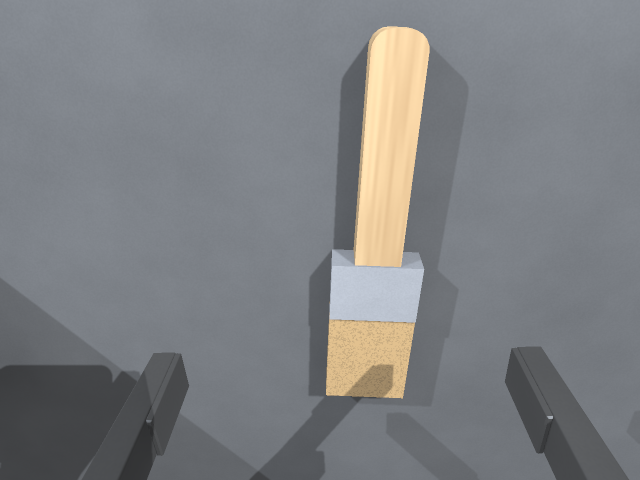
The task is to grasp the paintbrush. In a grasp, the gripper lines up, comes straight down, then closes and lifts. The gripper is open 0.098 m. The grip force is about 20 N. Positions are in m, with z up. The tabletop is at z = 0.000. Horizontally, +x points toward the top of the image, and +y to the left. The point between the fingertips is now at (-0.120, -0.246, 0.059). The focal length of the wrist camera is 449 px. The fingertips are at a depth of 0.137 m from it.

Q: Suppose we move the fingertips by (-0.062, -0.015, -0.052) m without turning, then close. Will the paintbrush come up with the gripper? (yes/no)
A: yes

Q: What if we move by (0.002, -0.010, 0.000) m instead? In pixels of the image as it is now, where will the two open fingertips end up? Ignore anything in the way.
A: (216, 364) and (542, 359)

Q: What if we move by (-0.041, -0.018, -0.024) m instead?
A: (262, 402) and (512, 399)

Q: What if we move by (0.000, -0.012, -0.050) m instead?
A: (251, 280) and (495, 274)

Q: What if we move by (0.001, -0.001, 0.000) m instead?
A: (188, 367) and (511, 362)
